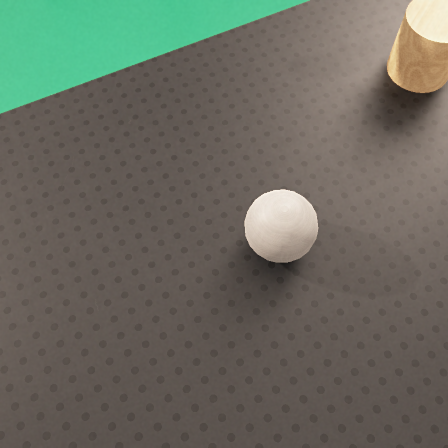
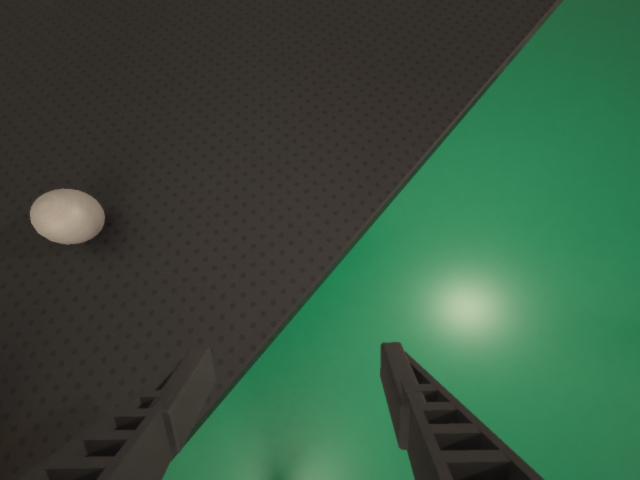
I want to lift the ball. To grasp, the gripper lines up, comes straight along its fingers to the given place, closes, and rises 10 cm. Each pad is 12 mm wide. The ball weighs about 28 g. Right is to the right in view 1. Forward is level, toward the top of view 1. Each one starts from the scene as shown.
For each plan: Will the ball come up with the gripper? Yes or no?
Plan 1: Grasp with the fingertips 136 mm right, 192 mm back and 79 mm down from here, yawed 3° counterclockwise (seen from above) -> No
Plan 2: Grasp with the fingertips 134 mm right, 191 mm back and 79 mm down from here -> No
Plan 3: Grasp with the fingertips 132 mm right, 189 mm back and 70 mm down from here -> No
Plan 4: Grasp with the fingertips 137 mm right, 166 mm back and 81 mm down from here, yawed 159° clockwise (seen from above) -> Yes
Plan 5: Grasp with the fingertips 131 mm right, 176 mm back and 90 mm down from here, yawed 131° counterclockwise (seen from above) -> Yes
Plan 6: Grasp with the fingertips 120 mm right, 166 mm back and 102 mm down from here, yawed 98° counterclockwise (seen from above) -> No
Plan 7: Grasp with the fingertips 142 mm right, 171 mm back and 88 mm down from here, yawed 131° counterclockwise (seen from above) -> Yes
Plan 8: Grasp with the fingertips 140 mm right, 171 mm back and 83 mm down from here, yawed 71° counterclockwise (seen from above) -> Yes
